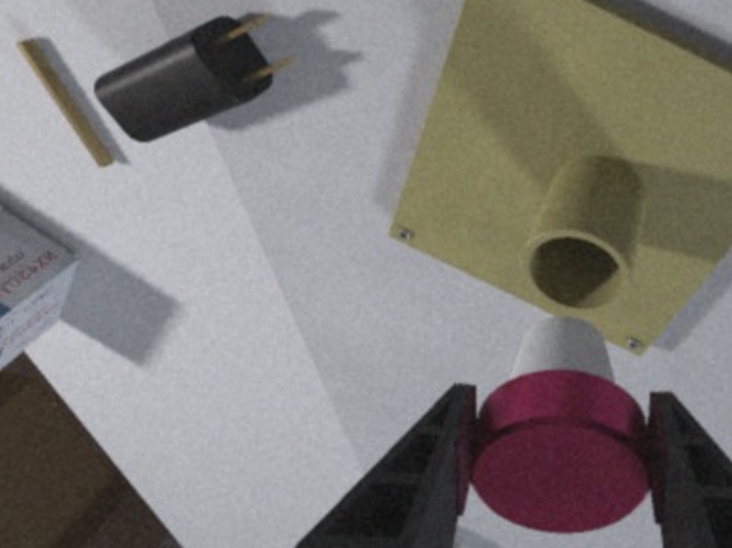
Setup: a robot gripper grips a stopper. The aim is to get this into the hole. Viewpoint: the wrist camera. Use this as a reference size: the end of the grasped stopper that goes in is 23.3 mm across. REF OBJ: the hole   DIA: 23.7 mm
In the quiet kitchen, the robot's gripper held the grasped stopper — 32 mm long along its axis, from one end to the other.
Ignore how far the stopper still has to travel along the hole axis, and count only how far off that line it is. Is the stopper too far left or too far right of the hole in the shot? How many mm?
Right, 2.3 mm

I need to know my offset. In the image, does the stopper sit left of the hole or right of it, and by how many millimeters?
Right of it, 2.3 mm

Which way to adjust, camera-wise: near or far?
Near.

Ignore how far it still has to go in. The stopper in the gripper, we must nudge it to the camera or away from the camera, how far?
To the camera, 1.5 mm.

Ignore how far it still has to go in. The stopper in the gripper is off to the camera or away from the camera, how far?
Away from the camera, 1.5 mm.

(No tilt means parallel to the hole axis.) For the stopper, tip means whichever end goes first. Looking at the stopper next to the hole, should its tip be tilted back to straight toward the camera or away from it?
Its tip should be tilted back toward the camera.

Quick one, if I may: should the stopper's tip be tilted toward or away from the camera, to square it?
Toward

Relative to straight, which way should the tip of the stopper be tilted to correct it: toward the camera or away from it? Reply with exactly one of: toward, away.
toward

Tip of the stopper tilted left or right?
Left
